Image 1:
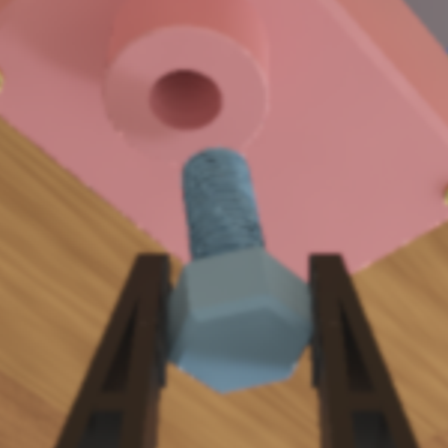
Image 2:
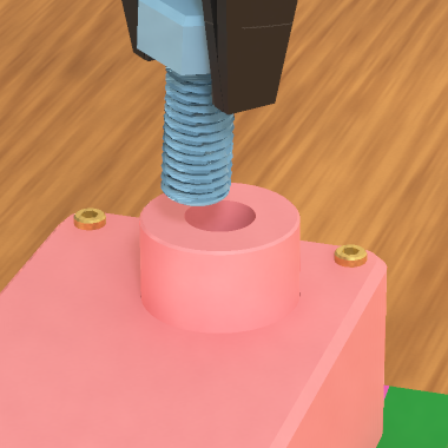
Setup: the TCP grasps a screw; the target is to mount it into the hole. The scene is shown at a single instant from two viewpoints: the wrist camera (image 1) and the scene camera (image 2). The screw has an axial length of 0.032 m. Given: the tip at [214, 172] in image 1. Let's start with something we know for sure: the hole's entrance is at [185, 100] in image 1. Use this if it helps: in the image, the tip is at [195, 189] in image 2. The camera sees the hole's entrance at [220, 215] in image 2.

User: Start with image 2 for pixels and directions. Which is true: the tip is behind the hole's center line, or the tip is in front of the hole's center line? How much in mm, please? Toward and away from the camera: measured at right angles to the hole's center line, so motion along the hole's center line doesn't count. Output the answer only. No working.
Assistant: in front, 6.8 mm

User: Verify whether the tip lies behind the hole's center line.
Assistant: no

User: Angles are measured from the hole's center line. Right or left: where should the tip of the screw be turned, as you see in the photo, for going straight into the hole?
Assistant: right

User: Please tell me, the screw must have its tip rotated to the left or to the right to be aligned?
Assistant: To the right.

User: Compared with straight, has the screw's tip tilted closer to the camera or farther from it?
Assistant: Farther from the camera.

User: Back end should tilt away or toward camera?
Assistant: away

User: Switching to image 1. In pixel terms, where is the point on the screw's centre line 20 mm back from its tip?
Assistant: [231, 277]

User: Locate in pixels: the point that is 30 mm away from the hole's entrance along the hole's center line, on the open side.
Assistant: [174, 251]

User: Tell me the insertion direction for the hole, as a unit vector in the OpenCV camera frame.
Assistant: [0.00, -0.69, 0.72]

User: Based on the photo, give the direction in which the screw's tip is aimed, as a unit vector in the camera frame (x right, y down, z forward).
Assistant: [-0.13, -0.70, 0.70]

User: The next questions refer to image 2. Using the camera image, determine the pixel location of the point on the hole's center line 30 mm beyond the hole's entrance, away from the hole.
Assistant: [218, 25]

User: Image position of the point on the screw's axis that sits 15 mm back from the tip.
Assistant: [200, 98]

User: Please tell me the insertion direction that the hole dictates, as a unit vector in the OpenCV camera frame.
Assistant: [-0.06, 0.89, 0.46]

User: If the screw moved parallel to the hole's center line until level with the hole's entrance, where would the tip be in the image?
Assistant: [196, 237]

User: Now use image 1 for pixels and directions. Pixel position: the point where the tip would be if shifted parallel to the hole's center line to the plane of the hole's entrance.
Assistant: [216, 138]
